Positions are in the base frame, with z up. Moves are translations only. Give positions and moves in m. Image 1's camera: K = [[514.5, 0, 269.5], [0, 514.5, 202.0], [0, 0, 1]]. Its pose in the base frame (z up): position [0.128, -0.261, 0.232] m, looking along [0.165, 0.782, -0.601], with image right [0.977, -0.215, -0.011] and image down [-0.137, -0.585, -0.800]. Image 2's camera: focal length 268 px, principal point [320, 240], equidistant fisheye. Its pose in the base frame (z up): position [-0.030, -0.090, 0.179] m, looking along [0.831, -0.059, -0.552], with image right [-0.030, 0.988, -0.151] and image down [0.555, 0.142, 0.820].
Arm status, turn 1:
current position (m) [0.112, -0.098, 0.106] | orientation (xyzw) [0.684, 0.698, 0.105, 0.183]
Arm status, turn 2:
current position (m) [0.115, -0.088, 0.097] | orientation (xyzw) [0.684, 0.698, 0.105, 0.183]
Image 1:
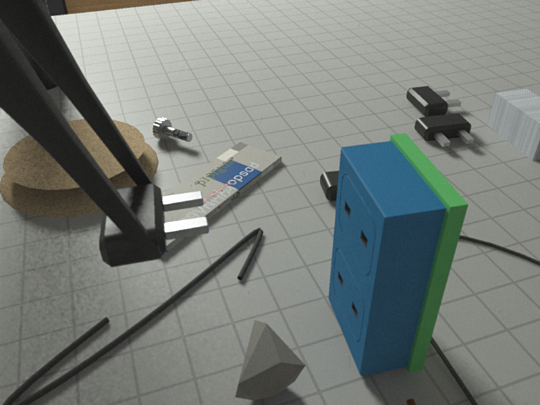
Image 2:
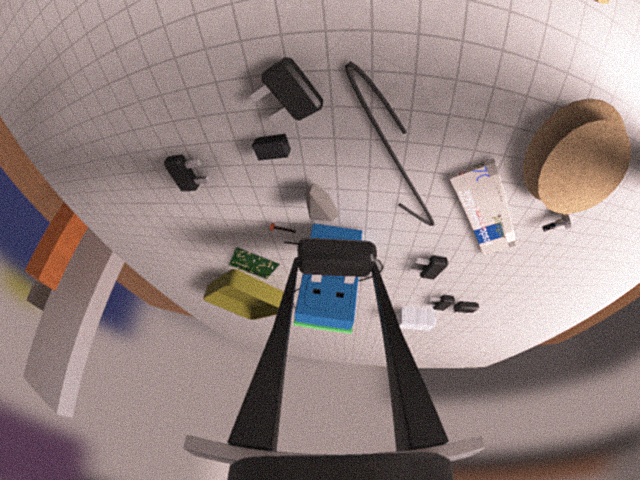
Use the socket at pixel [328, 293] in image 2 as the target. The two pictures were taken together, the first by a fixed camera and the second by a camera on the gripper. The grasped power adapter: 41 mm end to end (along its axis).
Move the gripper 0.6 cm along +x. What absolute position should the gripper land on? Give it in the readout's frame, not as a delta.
[0.121, -0.088, 0.097]
